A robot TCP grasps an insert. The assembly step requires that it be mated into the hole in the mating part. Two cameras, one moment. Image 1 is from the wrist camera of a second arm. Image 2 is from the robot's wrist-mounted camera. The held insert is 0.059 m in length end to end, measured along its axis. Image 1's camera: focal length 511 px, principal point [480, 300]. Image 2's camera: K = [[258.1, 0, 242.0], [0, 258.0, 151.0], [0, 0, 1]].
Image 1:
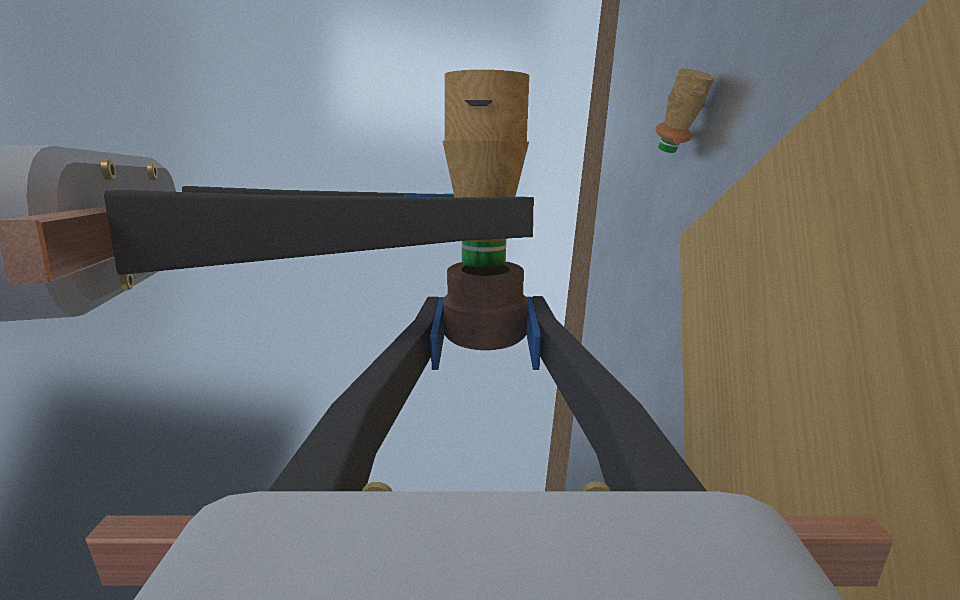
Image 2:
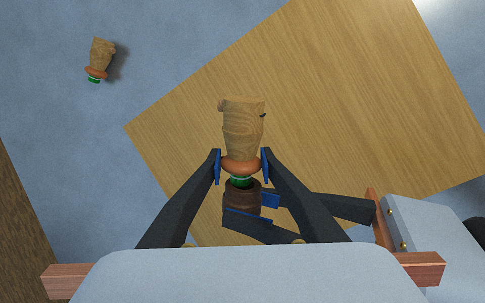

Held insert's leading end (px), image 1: [483, 262]
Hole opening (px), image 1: [485, 269]
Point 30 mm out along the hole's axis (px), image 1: [485, 178]
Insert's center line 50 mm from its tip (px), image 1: [486, 105]
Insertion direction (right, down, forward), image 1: [0.00, 0.94, 0.33]
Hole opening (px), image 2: [243, 183]
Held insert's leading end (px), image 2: [240, 181]
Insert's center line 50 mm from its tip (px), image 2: [243, 112]
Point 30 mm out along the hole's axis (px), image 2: [246, 144]
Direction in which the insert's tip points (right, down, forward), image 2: [-0.04, 0.93, 0.37]
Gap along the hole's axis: 1.6 mm
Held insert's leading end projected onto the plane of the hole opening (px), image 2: [240, 183]
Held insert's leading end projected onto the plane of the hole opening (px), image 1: [483, 267]

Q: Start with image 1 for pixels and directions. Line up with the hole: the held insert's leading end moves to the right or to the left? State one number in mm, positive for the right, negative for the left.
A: 0.7

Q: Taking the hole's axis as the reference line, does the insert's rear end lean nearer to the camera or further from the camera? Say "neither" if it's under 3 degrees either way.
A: neither

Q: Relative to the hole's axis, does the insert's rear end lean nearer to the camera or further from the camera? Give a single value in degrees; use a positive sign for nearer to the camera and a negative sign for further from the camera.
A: -2

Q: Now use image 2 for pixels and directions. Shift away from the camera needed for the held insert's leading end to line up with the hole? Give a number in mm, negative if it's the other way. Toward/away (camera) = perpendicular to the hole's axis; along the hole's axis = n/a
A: 0.1

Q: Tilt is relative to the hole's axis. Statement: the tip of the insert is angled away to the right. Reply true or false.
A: true

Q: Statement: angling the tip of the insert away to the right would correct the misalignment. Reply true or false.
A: false
